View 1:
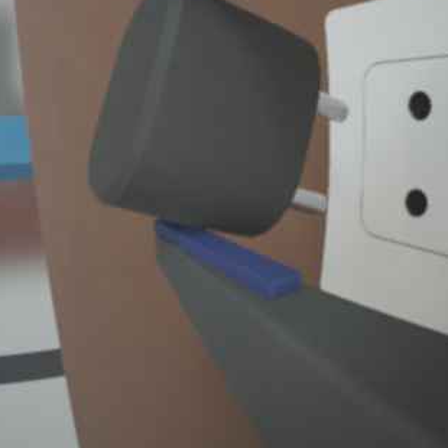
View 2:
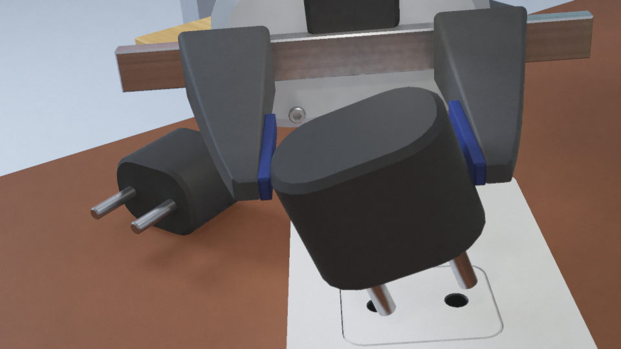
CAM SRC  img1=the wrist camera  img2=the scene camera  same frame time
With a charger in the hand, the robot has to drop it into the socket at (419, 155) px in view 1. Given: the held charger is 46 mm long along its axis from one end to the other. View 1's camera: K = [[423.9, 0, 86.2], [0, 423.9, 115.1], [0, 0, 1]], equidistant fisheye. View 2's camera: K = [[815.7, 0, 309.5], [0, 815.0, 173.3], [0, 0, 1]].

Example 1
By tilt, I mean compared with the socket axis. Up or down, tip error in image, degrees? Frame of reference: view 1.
Down 19°
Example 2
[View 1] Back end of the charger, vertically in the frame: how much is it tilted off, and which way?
19°, up
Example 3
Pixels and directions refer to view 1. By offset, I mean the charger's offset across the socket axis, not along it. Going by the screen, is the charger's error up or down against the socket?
The error is up on the screen.
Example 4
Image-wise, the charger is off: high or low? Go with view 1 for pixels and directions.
High
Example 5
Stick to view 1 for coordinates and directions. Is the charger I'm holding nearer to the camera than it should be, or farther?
It's farther than it should be.
